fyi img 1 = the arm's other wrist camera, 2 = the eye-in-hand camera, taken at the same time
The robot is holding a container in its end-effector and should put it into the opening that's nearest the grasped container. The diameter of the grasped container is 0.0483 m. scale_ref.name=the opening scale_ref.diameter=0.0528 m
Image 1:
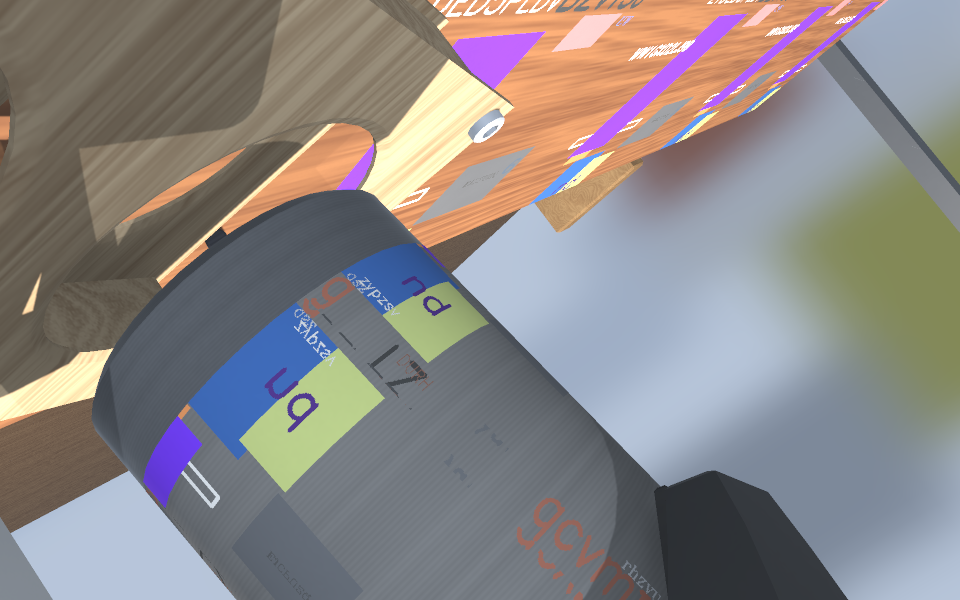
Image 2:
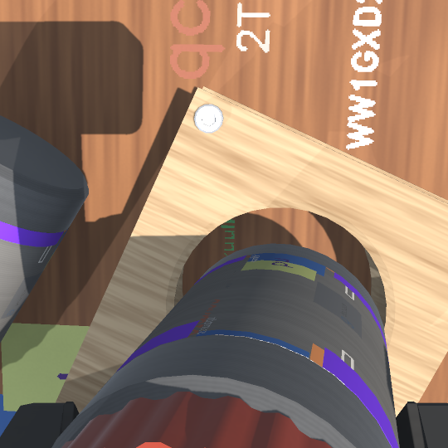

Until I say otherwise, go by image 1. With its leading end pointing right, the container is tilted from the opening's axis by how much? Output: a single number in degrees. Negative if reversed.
-7

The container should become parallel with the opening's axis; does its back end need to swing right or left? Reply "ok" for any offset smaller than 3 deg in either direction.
left

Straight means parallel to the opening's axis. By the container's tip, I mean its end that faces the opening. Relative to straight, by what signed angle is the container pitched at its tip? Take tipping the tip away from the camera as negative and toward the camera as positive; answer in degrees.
-6°

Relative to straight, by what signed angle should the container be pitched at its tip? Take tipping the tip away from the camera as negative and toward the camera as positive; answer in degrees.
+6°

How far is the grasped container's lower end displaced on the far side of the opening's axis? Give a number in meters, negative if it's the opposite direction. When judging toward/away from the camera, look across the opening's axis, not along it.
-0.0026

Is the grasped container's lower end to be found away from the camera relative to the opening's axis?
no
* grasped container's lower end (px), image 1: (243, 308)
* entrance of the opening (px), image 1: (228, 248)
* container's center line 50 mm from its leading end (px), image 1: (491, 582)
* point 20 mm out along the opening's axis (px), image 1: (307, 360)
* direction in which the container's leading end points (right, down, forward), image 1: [-0.69, -0.70, 0.17]
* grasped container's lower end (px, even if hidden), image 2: (280, 342)
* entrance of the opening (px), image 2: (279, 312)
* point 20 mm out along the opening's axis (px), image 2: (283, 343)
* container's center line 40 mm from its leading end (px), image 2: (255, 418)
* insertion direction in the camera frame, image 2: [0.07, -0.18, 0.98]
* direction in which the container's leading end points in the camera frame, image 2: [0.23, -0.14, 0.96]
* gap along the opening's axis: 0.0093 m
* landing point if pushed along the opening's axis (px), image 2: (278, 327)
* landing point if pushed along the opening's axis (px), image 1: (206, 255)

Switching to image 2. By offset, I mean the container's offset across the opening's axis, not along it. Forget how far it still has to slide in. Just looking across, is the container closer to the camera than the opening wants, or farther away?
farther away

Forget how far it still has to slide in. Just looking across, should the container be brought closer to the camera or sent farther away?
closer
